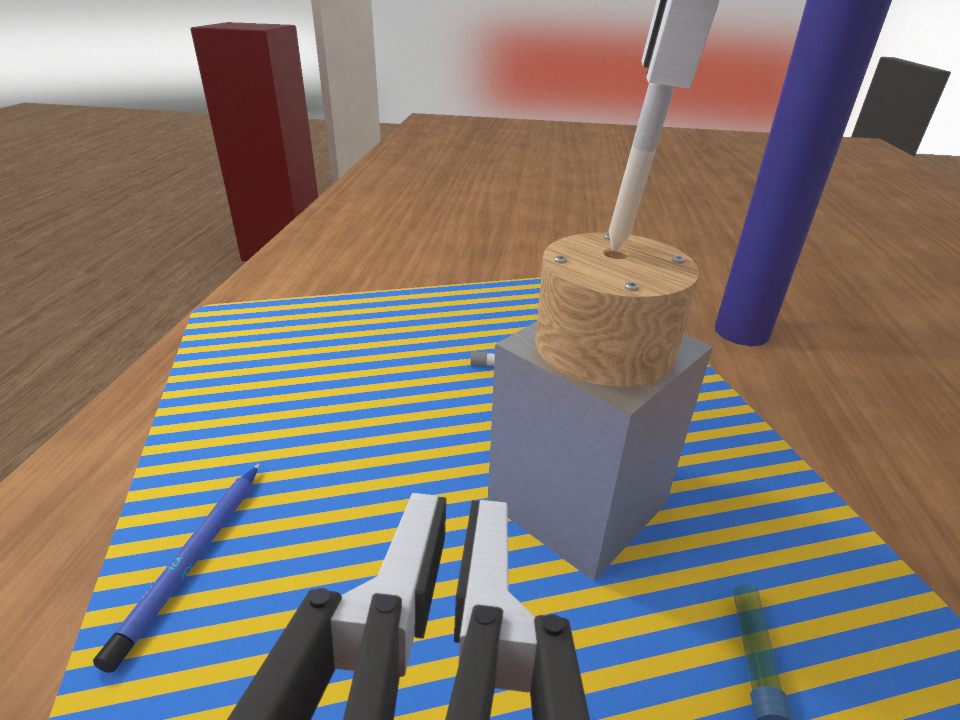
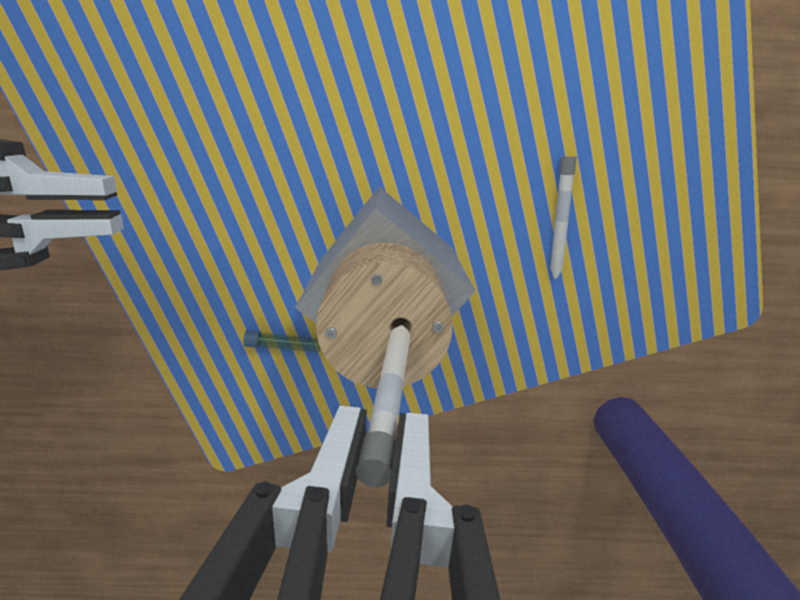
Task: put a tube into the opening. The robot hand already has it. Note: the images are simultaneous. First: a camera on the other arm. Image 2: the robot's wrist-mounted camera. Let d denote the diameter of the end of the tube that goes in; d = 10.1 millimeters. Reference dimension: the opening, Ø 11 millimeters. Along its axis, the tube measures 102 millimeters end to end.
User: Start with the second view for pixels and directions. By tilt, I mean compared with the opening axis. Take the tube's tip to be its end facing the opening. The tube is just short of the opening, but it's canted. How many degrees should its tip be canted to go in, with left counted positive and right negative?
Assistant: +7°
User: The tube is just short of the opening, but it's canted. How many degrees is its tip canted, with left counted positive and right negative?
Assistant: -7°
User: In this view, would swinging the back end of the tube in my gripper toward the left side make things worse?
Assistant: Yes
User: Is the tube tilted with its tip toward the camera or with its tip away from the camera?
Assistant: It's tilted 4° with its tip toward the camera.
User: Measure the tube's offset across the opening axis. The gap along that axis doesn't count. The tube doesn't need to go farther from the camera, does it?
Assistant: Yes, it does.
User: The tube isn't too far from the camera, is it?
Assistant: No, it isn't.
